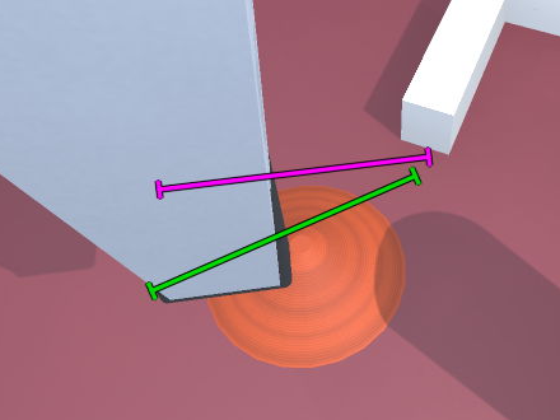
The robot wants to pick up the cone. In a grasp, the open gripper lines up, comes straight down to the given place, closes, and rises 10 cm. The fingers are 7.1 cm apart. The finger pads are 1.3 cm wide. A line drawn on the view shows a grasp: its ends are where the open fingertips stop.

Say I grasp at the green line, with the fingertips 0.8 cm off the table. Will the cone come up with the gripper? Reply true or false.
false
